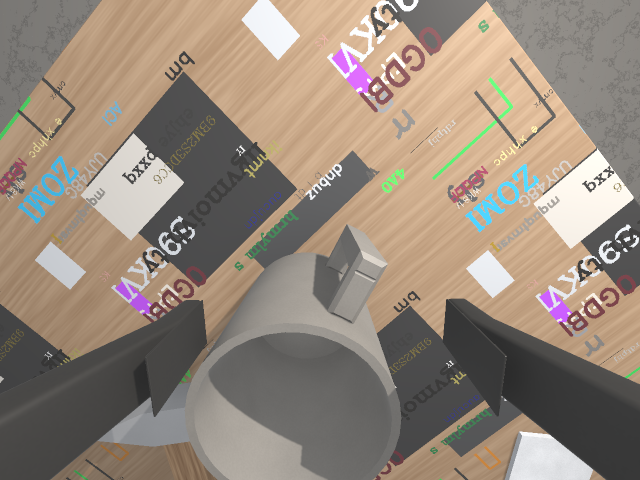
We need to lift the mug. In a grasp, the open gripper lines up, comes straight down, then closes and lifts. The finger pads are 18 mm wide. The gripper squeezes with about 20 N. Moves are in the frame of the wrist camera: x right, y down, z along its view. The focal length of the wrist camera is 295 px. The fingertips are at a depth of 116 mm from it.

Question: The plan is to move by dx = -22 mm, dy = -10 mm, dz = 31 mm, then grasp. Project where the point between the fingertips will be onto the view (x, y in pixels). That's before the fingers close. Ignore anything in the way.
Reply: (280, 284)

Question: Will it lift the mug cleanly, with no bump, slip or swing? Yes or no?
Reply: Yes

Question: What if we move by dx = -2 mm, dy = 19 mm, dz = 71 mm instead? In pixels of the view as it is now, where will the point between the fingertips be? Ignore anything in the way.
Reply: (319, 321)

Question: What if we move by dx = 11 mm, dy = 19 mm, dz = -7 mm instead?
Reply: (354, 378)
